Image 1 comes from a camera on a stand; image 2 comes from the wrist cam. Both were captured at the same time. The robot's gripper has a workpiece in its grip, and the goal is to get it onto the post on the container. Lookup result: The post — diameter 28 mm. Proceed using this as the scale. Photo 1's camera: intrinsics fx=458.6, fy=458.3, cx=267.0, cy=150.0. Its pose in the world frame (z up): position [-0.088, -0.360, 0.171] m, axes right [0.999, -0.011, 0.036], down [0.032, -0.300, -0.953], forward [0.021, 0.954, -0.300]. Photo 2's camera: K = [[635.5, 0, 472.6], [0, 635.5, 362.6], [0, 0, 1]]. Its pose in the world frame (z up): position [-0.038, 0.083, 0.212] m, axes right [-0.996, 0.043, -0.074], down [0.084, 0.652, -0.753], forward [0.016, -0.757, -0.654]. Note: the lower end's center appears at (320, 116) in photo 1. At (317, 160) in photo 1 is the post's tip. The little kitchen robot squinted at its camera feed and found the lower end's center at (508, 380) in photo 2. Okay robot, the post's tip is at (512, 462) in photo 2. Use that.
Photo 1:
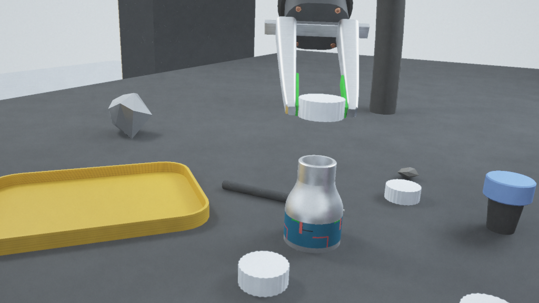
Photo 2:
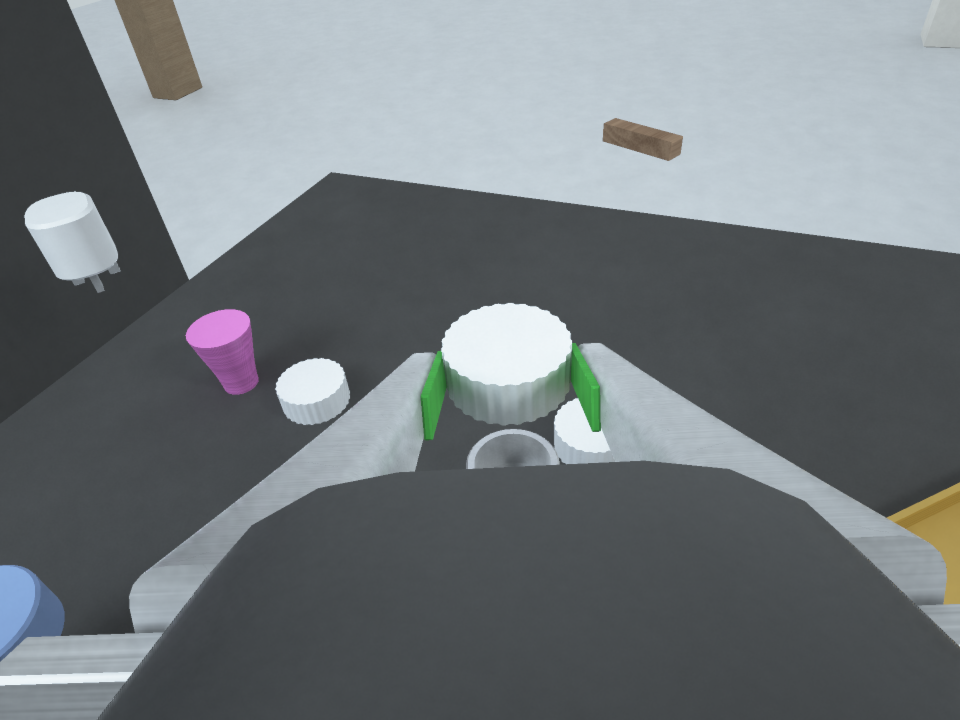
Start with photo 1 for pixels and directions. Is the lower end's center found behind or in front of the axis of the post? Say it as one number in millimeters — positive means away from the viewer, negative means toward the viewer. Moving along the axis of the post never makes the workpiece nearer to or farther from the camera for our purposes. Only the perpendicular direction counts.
0.0
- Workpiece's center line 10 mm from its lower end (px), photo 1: (321, 102)
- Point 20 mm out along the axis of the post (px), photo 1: (319, 134)
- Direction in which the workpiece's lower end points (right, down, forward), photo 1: [-0.04, 0.95, 0.30]
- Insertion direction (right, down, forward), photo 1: [-0.04, 0.95, 0.30]
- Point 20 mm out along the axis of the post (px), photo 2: (510, 415)
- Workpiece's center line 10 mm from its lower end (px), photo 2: (506, 351)
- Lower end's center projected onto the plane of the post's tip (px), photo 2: (512, 462)
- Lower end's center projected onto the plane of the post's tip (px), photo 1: (317, 160)
